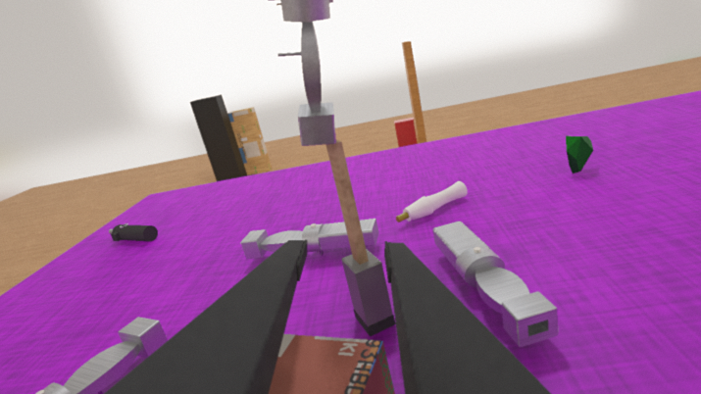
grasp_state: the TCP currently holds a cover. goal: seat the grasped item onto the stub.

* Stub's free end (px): (333, 141)
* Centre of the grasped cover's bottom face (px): (318, 137)
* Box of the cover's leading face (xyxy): [301, 129, 336, 146]
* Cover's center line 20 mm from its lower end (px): (312, 76)
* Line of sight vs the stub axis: 78°
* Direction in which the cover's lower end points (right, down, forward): [0.04, 0.88, 0.47]
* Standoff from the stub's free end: 2.9 mm
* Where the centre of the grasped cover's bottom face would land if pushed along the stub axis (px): (320, 146)
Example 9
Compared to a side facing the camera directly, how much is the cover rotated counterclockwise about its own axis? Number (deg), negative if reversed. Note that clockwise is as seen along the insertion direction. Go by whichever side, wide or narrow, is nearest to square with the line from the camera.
-2
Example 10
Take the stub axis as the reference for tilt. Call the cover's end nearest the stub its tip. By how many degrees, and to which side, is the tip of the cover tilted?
8° to the left
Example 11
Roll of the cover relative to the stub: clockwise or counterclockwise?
Clockwise
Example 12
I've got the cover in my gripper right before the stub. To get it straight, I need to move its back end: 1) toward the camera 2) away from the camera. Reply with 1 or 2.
2
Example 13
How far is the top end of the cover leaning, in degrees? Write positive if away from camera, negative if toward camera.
-9°
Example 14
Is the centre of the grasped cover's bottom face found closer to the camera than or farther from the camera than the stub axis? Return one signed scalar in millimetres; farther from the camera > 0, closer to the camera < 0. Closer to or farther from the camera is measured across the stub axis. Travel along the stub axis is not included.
-2.1
